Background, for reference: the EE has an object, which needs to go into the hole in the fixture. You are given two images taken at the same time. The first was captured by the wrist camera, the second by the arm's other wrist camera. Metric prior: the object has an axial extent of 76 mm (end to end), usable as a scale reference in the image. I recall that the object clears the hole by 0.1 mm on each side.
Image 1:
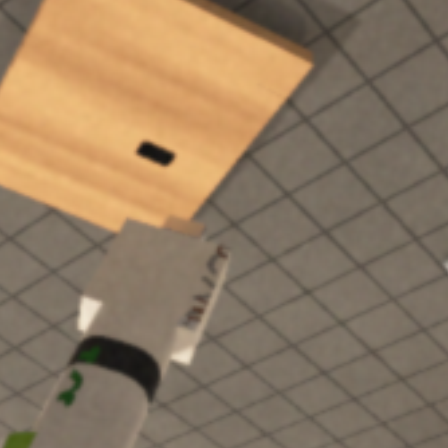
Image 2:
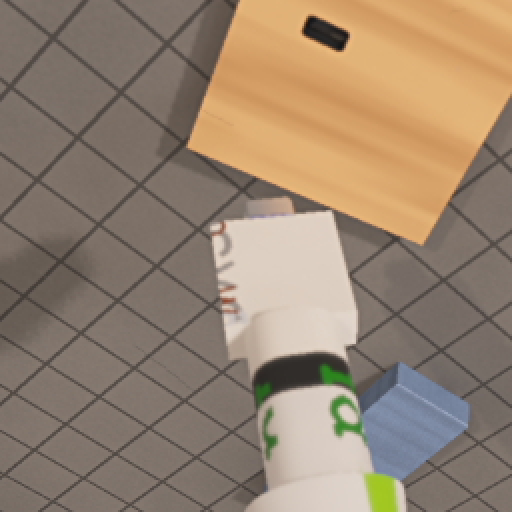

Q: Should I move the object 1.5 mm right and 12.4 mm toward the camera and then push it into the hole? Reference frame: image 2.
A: Not yet. Swing the object's rear end 17° left, pivoting on its leading end. Turn it 22° clockwise, as seen from its rear end. Then make that move, and guide it straight in.
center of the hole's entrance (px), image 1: (155, 153)
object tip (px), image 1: (186, 227)
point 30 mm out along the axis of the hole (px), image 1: (147, 275)
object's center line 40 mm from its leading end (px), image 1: (96, 410)
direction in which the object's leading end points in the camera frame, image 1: [0.33, -0.64, 0.69]
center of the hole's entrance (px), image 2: (325, 33)
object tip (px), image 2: (268, 207)
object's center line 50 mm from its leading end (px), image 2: (325, 503)
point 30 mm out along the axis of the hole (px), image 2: (298, 137)
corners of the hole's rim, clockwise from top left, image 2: (309, 13), (350, 33), (341, 53), (300, 34)
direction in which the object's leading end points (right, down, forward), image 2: [-0.25, -0.76, 0.60]
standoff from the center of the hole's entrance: 30.1 mm
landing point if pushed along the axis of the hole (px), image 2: (297, 99)
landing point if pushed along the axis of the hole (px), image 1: (190, 104)
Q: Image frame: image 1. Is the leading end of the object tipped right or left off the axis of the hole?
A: right
